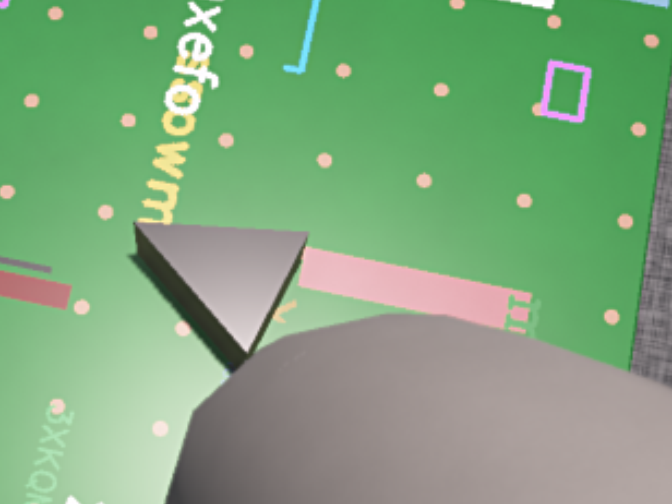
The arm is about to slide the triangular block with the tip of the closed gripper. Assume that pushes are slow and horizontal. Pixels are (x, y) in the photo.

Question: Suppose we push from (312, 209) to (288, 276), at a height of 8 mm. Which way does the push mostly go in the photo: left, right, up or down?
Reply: down

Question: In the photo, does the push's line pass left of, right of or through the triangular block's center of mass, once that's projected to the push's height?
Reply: Right of it

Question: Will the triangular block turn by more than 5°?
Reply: Yes
